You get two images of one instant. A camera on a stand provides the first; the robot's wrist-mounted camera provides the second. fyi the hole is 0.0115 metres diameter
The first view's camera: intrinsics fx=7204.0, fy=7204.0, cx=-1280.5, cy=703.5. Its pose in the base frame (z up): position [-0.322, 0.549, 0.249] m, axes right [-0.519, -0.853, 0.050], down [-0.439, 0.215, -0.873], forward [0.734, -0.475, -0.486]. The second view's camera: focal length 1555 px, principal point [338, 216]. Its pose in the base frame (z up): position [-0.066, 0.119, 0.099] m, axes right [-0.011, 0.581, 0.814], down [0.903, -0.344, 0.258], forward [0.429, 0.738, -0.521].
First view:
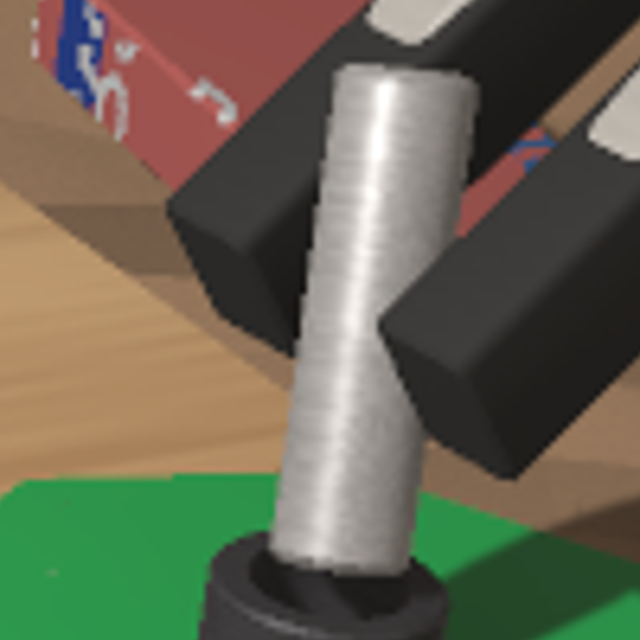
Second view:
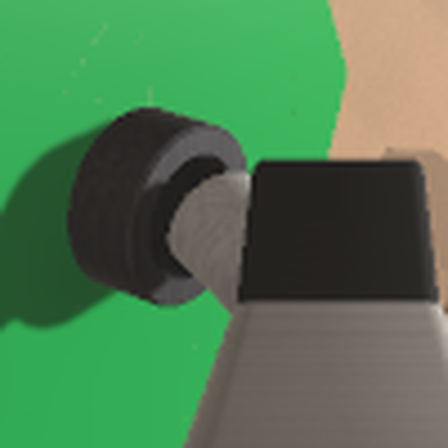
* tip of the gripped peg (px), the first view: [337, 566]
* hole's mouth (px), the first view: [330, 580]
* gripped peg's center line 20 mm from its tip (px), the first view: [378, 281]
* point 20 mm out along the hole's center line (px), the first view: [376, 323]
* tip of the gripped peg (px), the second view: [210, 212]
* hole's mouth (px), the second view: [193, 217]
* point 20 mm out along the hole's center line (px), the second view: [382, 281]
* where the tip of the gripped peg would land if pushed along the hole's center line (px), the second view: [195, 208]
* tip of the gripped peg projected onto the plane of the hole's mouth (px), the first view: [334, 586]

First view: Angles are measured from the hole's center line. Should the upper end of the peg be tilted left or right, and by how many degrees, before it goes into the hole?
Right, 2 degrees

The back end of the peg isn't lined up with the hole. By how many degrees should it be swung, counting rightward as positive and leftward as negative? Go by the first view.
+2°

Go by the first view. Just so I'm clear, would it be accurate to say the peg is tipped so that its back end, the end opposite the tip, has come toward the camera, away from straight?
No

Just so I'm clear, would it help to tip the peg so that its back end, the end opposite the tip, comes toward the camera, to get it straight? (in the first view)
Yes
